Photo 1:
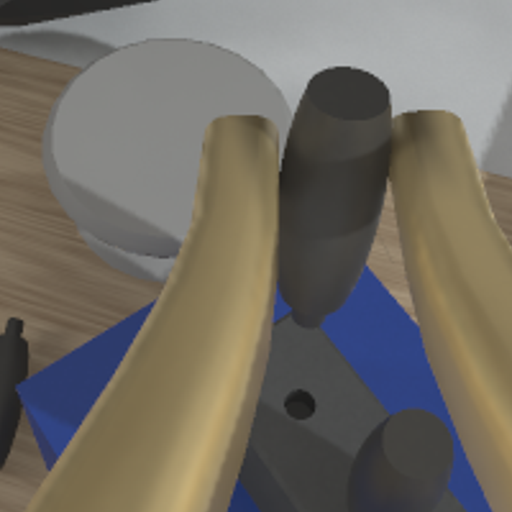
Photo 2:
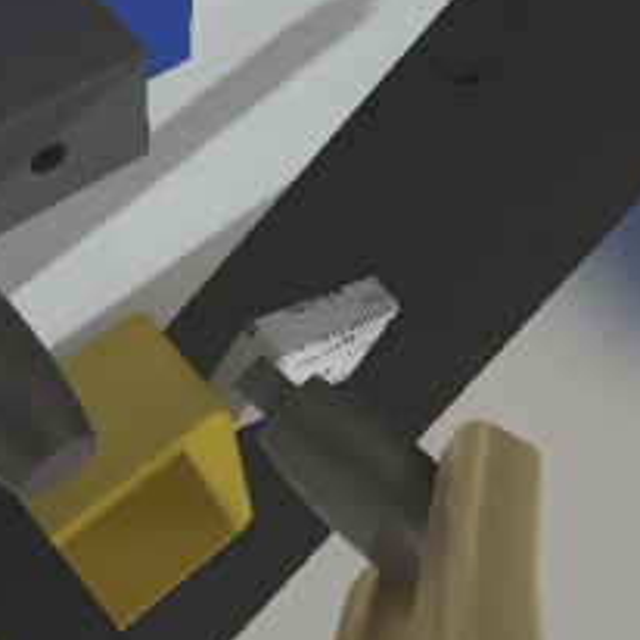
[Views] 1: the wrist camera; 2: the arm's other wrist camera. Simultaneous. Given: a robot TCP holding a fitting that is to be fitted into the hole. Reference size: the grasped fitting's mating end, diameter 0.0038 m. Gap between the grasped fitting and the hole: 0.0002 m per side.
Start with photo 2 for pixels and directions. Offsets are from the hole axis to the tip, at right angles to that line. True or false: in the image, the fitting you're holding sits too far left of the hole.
False
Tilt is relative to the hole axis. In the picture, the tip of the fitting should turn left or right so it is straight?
right
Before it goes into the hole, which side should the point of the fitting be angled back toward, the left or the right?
It should be angled back toward the right.
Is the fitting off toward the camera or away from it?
toward
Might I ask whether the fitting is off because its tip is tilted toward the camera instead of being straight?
Yes
